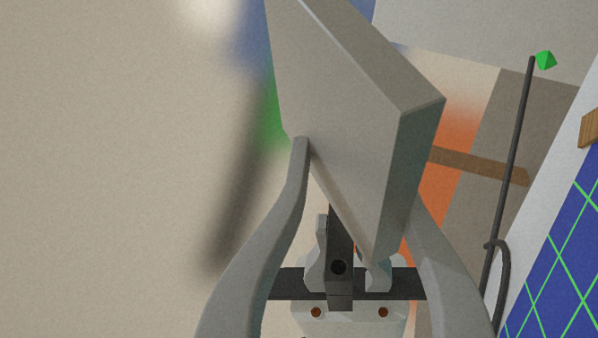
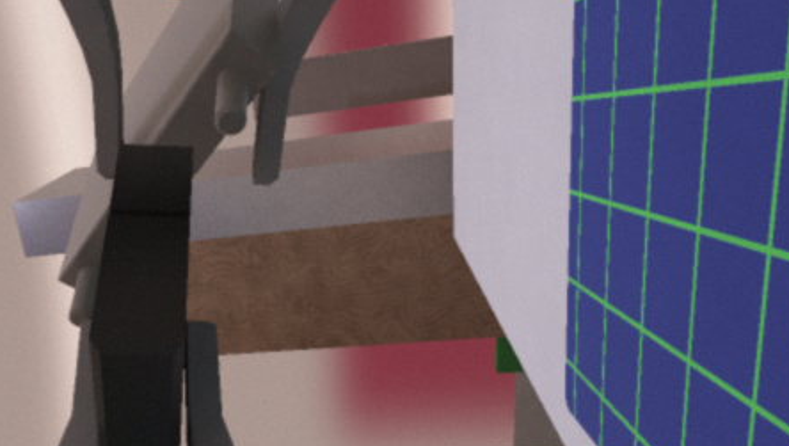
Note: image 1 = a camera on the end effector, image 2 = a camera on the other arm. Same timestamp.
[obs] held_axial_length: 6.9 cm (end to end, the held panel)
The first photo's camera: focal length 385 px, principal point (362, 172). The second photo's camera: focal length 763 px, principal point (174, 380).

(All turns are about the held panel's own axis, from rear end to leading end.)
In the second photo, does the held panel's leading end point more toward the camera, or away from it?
Toward
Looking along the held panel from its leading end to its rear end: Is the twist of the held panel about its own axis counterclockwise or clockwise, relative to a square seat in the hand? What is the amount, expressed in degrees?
Clockwise, 31.0 degrees
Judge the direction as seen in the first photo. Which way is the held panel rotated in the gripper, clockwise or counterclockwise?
Counterclockwise
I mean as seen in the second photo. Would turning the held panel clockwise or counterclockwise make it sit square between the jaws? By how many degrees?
Counterclockwise, 31.0 degrees
